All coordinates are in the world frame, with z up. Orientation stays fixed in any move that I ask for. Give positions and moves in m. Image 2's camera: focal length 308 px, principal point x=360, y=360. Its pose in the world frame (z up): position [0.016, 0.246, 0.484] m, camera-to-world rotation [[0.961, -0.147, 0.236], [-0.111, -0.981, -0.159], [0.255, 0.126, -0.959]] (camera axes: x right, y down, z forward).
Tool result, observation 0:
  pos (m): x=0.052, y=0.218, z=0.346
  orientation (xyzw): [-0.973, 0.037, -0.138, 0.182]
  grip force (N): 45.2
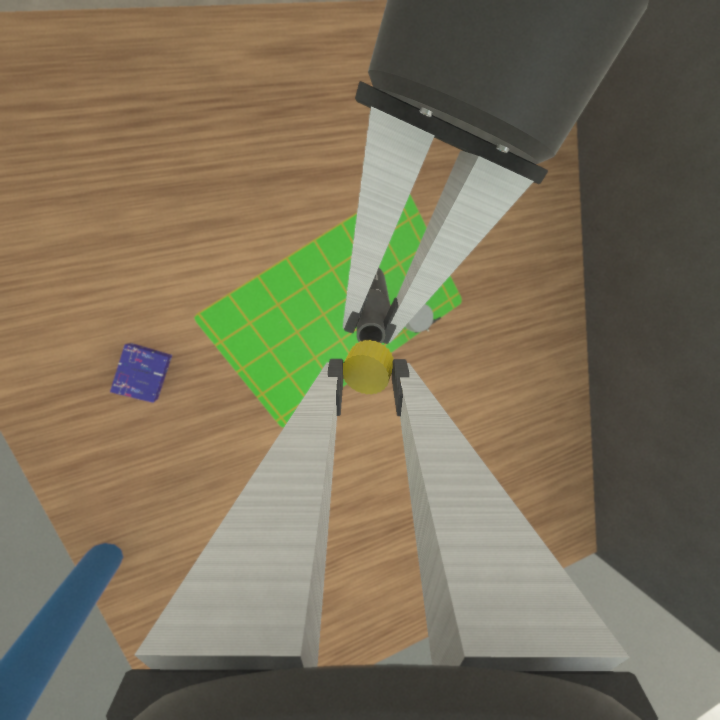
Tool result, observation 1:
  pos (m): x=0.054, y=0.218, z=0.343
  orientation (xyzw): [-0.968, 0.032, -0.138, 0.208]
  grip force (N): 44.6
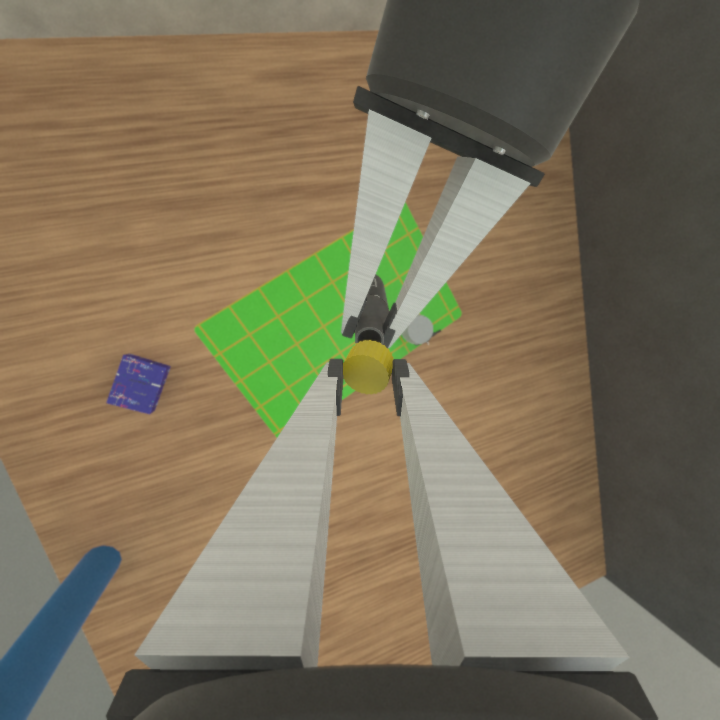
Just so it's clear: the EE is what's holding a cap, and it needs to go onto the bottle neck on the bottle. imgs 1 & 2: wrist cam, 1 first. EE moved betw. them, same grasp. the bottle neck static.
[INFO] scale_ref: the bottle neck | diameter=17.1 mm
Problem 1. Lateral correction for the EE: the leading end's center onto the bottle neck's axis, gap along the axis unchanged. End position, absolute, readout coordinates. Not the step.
x=0.054, y=0.214, z=0.341

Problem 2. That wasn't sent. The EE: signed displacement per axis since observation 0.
x=0.002, y=0.000, z=-0.003

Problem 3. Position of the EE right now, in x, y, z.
x=0.054, y=0.218, z=0.343
